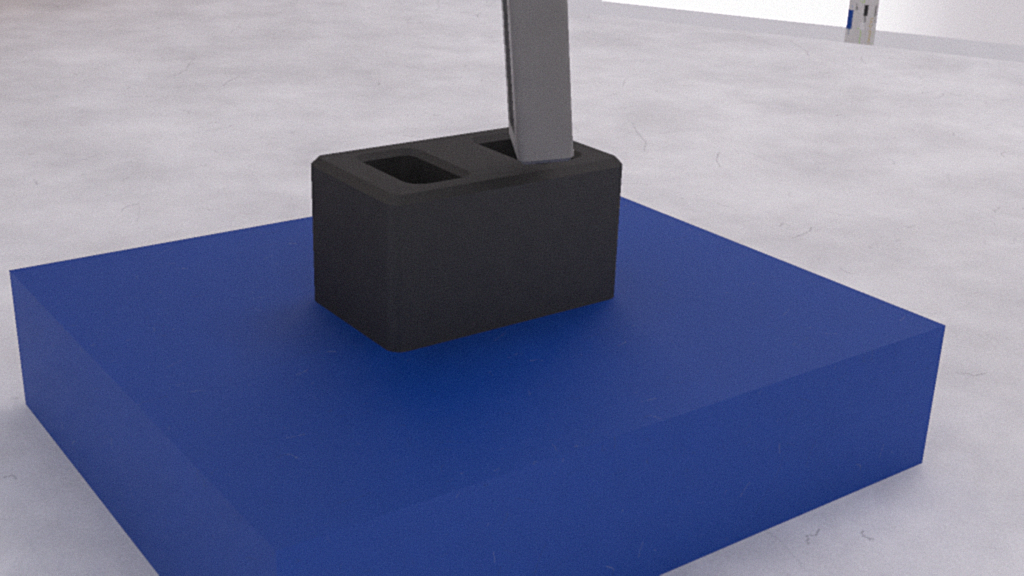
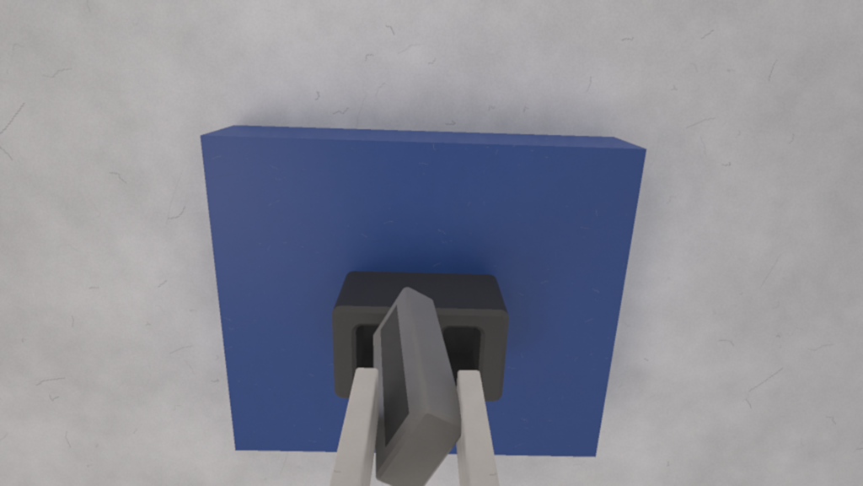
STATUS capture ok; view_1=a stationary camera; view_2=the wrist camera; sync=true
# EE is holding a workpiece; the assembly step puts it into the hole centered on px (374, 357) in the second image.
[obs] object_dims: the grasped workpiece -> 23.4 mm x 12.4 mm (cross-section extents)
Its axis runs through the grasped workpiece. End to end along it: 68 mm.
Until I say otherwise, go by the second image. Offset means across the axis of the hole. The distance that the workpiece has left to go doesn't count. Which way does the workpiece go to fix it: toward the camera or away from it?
Away from the camera, 20.8 mm.
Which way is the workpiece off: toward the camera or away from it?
Toward the camera, 20.8 mm.
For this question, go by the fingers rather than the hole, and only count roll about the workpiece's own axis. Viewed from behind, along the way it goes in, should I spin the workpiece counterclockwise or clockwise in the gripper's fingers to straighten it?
counterclockwise
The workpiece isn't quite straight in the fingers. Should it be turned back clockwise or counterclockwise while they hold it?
It should be turned back counterclockwise, 30.2 degrees.
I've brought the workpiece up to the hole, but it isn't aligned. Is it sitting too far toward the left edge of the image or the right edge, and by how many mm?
The right edge, 8.3 mm
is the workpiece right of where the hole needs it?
yes
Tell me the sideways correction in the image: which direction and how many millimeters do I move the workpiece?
Left, 8.3 mm
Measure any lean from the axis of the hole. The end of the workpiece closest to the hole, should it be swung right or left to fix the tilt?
It should be swung right.
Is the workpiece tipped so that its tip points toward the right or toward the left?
Its tip points toward the left.
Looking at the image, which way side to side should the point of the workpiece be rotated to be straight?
Right
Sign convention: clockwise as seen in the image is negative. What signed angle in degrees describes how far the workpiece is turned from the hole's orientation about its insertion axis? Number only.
-30.2
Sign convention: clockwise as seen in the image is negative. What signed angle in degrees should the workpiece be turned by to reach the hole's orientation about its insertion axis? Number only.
30.2
